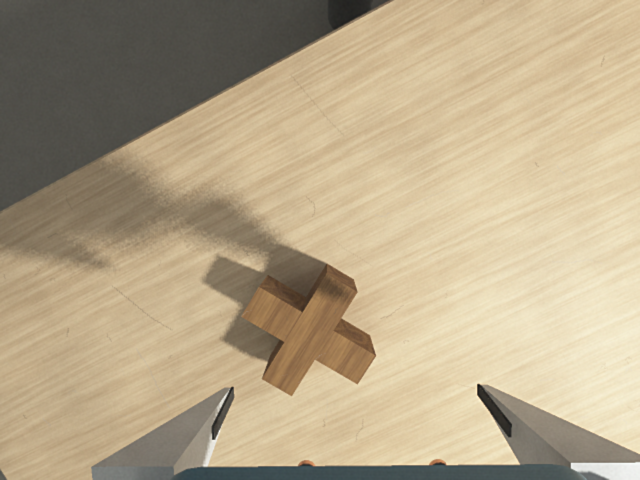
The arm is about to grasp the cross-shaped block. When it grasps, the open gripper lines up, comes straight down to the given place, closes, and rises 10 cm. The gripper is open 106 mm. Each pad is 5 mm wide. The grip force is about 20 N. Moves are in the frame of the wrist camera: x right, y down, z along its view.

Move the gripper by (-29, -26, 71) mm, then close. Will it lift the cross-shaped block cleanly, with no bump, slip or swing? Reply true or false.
true

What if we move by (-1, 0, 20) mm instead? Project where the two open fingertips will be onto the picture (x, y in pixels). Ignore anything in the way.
(241, 375) and (457, 373)

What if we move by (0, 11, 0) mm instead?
(234, 418) and (476, 415)

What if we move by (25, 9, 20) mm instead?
(295, 392) and (511, 390)

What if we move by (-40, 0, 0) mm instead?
(142, 391) and (383, 388)
